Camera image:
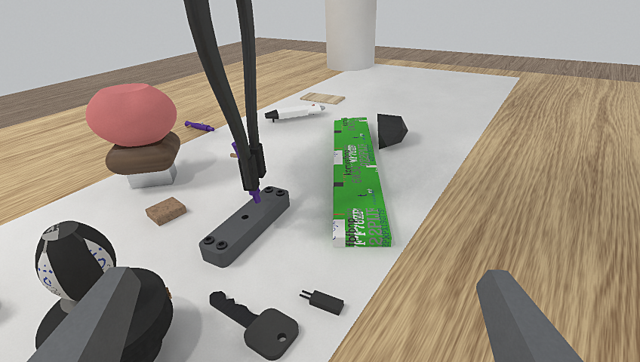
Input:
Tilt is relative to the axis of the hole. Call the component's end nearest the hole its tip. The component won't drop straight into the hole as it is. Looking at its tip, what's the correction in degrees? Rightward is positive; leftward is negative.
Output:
-8°
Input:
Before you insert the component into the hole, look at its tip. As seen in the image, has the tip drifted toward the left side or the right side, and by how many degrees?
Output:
The right side, 8 degrees
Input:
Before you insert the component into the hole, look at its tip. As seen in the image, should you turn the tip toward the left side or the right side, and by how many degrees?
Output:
The left side, 8 degrees
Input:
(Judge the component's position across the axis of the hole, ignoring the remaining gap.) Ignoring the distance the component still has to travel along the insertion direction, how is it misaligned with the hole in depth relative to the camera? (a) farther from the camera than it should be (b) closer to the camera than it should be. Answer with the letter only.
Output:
b
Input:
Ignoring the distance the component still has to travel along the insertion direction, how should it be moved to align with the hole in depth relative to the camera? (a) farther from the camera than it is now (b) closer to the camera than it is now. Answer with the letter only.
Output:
a
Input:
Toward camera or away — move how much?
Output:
3.5 mm away from the camera.
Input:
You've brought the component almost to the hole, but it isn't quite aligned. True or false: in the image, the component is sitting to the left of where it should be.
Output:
False
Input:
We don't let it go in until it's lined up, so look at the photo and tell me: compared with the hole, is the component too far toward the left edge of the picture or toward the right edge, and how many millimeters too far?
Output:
Toward the right edge, 8.7 mm
